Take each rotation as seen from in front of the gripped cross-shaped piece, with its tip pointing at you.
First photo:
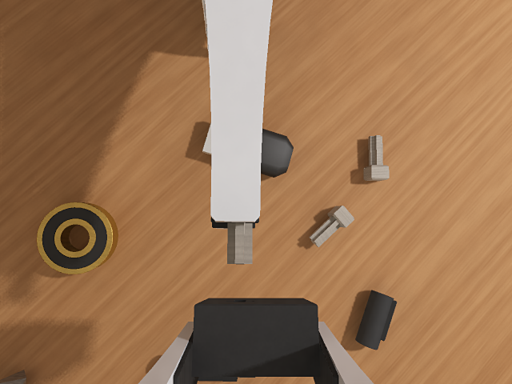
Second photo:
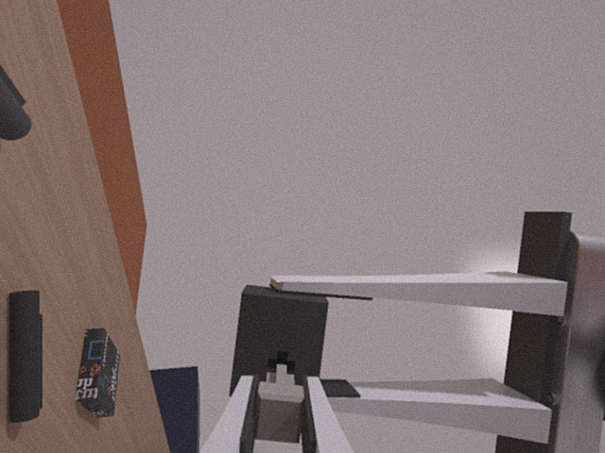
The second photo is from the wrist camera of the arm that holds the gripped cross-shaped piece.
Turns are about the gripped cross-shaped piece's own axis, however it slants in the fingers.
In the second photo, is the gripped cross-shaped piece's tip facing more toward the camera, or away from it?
Away
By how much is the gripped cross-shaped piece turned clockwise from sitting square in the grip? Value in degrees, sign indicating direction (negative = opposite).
-5
